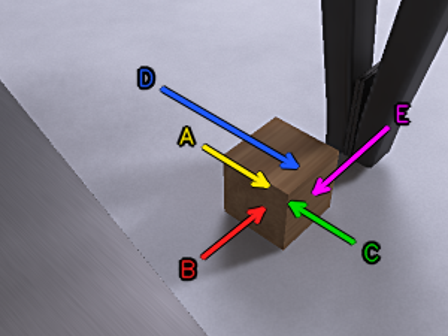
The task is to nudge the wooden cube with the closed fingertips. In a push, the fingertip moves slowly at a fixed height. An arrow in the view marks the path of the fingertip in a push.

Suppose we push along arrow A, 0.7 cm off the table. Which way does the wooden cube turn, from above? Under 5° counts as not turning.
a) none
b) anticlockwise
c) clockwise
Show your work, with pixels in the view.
The push goes from [204, 147] to [266, 185].
In the view, it goes mostly right.
The center of mass is at [279, 182]. Projected to the push's height, it's at [278, 193].
The push's line passes through the center of mass.
Pushing right, through the center of mass, slides it with almost no turn.
Answer: a
